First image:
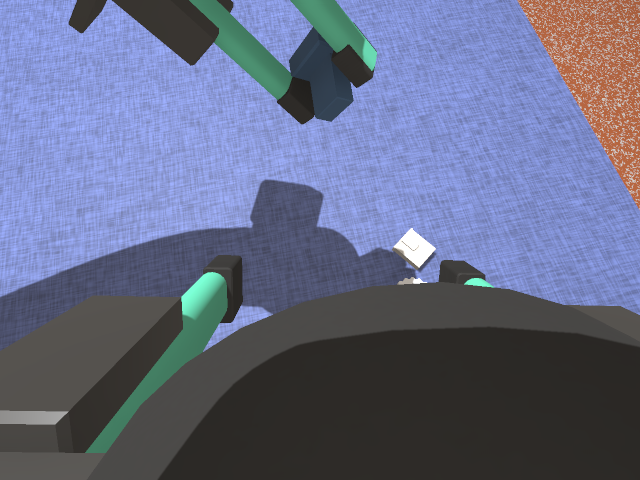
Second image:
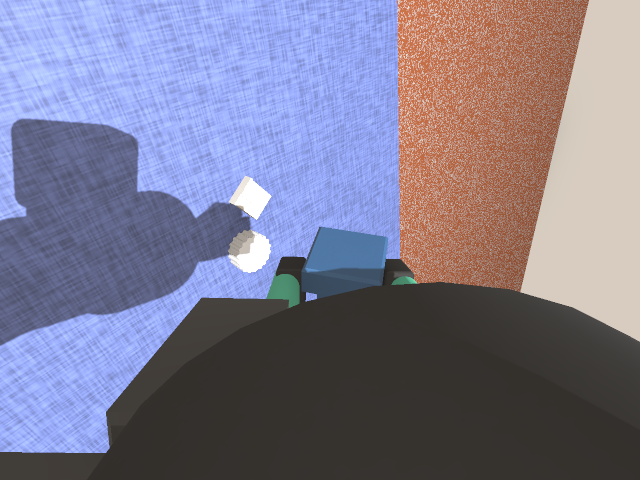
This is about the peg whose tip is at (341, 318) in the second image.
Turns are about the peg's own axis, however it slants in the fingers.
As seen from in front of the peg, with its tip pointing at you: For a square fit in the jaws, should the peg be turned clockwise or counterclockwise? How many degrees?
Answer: 13.0 degrees clockwise
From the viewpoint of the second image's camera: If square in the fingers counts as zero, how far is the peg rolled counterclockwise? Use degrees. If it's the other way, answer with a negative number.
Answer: -13.0
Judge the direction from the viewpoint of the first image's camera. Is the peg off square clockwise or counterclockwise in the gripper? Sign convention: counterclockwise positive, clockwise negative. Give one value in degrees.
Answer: 13.0
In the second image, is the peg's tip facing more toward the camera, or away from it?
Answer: away
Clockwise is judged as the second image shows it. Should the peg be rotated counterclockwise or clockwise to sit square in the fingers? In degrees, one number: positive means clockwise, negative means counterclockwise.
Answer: -13.0
